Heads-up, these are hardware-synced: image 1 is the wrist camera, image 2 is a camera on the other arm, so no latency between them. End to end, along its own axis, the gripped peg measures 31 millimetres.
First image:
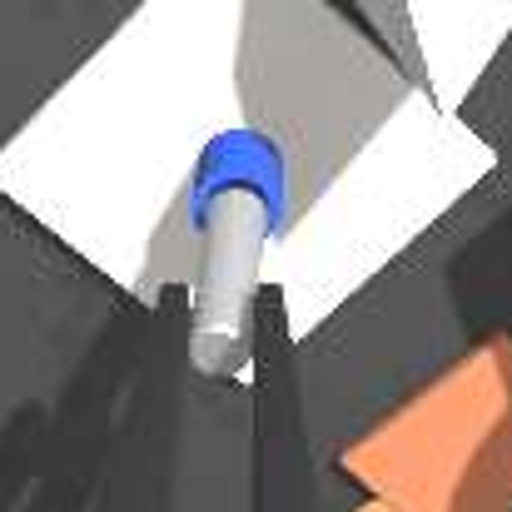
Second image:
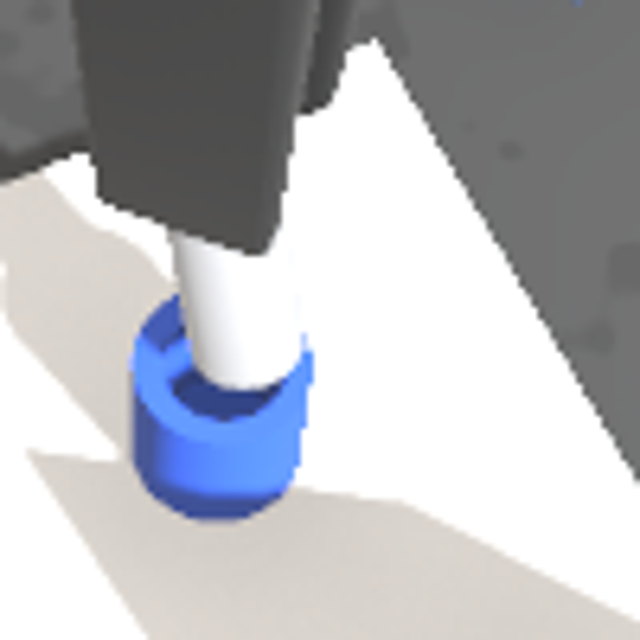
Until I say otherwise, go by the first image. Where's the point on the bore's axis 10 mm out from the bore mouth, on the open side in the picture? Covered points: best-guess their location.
(236, 238)
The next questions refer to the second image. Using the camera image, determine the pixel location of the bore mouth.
(223, 362)
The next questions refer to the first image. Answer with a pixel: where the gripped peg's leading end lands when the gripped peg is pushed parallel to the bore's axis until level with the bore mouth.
(237, 197)
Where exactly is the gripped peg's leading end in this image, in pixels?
(237, 210)
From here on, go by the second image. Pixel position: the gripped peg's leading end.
(247, 345)
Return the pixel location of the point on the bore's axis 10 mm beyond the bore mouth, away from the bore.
(228, 301)
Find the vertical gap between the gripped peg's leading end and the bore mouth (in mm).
4.4 mm
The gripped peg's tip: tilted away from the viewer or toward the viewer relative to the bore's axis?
Toward
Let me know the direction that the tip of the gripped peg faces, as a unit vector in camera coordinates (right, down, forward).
[0.10, 0.51, 0.85]
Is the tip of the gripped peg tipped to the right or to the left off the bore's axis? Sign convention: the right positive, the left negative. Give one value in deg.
9
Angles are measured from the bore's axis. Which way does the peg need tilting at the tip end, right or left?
Left
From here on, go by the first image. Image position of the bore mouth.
(237, 208)
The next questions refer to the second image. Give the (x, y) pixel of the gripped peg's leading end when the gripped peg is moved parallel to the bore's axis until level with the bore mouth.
(245, 371)
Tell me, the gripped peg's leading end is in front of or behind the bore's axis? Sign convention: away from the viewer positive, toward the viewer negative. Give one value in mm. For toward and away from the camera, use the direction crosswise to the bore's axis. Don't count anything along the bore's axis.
-0.6
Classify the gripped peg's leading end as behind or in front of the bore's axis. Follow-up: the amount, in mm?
In front, 0.6 mm
